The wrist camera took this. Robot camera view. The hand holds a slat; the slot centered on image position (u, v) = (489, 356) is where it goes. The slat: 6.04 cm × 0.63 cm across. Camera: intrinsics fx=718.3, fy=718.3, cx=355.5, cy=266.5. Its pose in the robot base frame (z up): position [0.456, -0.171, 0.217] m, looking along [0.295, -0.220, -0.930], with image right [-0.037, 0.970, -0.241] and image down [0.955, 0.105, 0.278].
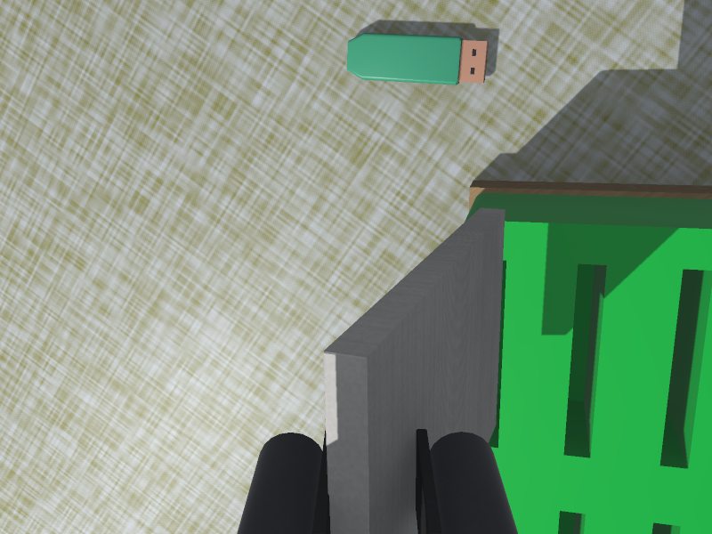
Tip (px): (488, 320)
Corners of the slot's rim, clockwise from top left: (479, 259), (506, 260), (498, 447), (473, 445)
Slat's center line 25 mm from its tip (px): (466, 356)
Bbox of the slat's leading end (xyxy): [473, 207, 505, 424]
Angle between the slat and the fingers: 20 degrees
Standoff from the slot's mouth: 26 mm
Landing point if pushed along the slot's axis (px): (494, 289)
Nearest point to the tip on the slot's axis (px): (482, 394)
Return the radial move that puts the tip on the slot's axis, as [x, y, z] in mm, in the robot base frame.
[21.7, 0.3, 0.0]
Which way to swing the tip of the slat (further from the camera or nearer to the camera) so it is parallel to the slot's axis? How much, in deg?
1 degree further
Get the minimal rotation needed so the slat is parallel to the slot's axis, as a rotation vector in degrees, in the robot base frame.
[-8, -1, 0]
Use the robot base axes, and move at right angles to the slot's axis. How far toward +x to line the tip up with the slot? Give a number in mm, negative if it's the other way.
22
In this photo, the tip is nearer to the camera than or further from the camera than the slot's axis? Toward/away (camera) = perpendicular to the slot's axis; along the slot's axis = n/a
Nearer
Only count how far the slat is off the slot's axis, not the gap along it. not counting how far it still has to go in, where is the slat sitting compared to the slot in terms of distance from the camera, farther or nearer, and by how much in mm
nearer, 22 mm
